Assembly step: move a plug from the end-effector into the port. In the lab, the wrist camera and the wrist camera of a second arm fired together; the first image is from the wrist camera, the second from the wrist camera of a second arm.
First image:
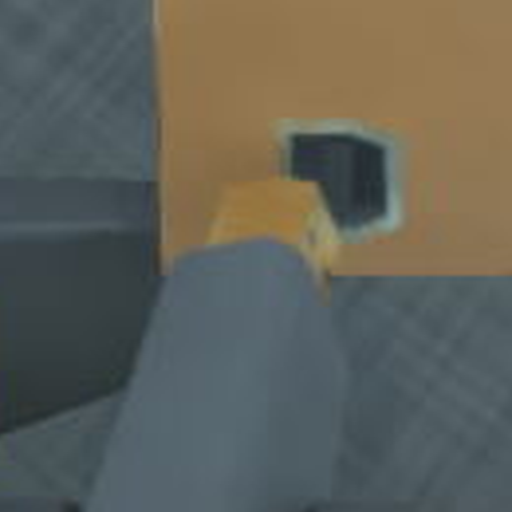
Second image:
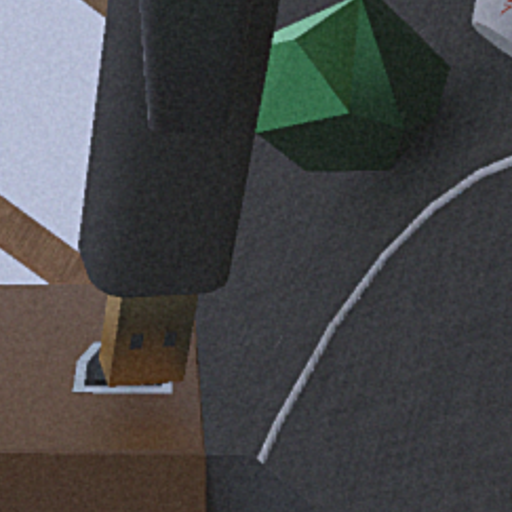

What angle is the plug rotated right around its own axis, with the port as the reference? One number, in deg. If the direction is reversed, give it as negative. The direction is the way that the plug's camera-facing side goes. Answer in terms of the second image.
+16.7
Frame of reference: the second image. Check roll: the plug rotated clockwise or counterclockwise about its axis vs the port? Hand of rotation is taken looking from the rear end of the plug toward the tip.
Counterclockwise
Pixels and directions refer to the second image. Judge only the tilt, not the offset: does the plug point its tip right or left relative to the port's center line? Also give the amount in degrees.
7.9° left
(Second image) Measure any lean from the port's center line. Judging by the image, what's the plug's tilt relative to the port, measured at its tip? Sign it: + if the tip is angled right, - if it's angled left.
-7.9°
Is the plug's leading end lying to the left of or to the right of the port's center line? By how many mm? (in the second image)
1 mm right
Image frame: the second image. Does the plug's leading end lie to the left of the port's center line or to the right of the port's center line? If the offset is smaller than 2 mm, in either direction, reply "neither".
neither
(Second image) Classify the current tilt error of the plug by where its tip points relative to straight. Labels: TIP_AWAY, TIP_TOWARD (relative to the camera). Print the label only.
TIP_AWAY
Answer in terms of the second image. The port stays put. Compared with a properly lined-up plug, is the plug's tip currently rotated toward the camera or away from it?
The tip is rotated 7.8° away from the camera.
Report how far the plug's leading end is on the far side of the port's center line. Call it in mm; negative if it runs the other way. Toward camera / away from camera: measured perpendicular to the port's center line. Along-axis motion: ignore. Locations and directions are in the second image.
-4
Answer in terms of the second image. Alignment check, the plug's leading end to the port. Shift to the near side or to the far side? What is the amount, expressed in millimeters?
4 mm to the far side
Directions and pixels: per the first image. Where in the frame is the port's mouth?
[339, 181]
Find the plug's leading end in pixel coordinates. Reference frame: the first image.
[285, 219]
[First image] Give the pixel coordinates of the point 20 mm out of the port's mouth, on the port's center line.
[340, 317]
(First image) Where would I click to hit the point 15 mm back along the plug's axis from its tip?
[252, 350]
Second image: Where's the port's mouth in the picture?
[124, 366]
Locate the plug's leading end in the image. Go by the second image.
[137, 362]
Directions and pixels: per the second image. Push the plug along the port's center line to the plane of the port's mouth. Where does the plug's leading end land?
[137, 389]
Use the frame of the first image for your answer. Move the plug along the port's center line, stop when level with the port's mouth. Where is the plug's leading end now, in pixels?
[286, 200]
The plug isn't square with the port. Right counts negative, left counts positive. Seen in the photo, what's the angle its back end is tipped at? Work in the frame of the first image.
7.1°
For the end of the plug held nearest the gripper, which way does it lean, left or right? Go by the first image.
left
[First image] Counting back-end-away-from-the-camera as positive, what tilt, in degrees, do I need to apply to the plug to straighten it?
-8.5 degrees
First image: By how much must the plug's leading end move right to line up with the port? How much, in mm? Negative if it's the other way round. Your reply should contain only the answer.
+4
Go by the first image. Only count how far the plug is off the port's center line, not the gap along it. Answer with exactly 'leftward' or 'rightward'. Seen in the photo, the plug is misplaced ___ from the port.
leftward
